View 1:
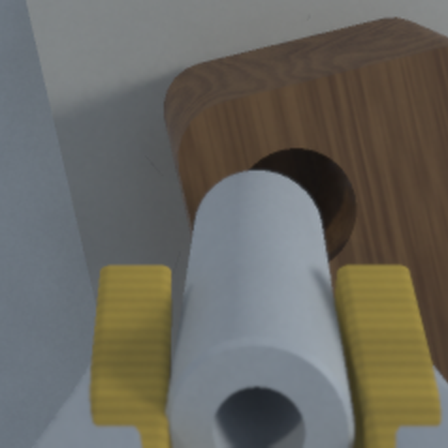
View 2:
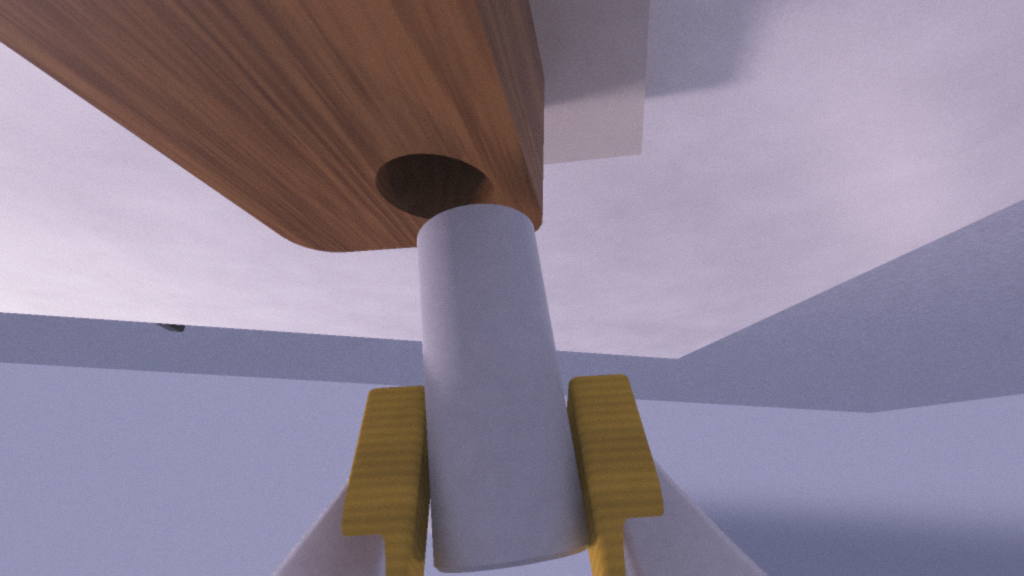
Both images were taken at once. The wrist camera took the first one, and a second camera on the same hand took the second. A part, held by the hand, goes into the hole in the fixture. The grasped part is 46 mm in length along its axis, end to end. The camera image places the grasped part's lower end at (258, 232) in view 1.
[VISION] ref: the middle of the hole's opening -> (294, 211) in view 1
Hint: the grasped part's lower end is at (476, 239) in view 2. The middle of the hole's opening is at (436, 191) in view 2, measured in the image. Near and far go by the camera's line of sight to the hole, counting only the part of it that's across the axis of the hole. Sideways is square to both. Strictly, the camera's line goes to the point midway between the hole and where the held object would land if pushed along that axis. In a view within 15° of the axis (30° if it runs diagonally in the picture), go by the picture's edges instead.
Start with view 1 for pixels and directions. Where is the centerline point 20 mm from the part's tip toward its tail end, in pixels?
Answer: (258, 300)
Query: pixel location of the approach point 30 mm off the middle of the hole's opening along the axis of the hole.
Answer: (343, 291)
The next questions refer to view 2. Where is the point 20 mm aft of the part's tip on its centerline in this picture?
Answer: (490, 355)
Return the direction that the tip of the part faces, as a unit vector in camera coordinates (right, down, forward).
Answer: [-0.13, -0.90, 0.43]
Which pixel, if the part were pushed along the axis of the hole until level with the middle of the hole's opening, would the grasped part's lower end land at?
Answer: (479, 192)
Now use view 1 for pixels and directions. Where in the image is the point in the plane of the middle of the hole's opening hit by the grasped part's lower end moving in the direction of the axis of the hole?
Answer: (248, 212)
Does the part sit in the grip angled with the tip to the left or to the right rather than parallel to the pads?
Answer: right
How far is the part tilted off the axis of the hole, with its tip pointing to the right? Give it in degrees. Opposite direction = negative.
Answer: 10.4
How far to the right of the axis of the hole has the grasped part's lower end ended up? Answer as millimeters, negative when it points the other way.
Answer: -6.6
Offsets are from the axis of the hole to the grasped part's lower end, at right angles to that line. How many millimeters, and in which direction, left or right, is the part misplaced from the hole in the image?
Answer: 6.6 mm, left
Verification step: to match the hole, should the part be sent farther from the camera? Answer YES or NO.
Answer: YES
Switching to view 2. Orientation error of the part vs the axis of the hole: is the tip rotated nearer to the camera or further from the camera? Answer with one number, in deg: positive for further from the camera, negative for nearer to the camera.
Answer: 5.6
